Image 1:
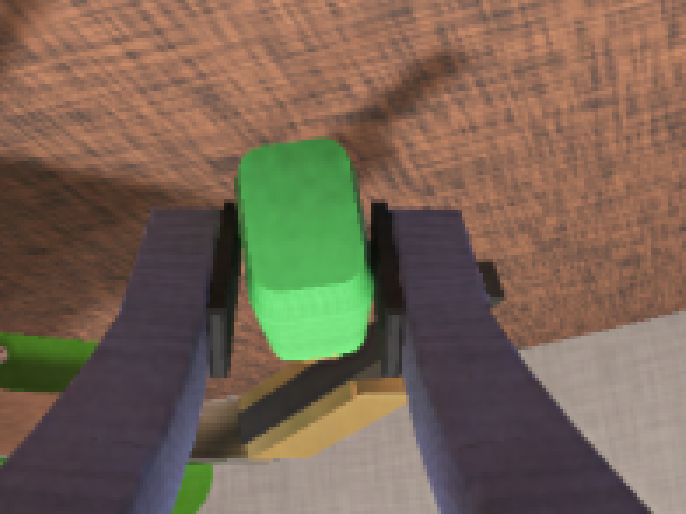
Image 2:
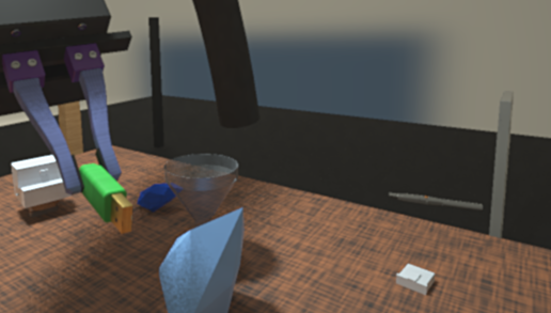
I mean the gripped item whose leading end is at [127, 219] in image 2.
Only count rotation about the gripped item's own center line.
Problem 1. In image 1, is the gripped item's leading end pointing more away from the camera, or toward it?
Away
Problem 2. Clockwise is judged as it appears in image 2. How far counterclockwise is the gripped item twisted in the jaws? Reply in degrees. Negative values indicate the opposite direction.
-8
